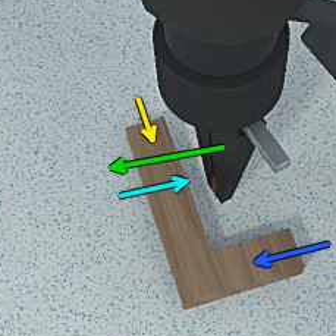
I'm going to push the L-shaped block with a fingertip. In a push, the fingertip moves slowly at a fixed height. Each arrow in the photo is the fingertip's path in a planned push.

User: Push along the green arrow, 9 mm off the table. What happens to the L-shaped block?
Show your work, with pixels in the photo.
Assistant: The push goes from [223, 147] to [111, 167].
In the photo, it goes mostly left.
The center of mass is at [196, 224].
The push's line passes above the center of mass.
Pushing left, above the center of mass, turns it counterclockwise.
Answer: It slides, and turns counterclockwise by about 30° (seen from above).
